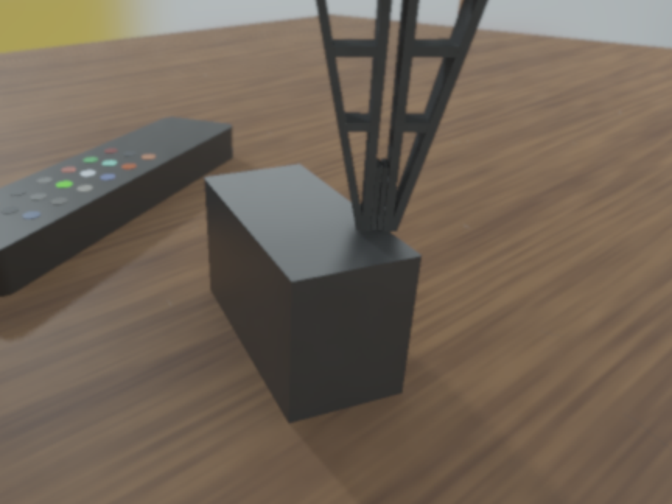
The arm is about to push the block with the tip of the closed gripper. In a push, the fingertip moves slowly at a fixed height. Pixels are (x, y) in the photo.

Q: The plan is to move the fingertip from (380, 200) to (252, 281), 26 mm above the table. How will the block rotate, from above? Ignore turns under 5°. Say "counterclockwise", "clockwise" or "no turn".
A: counterclockwise
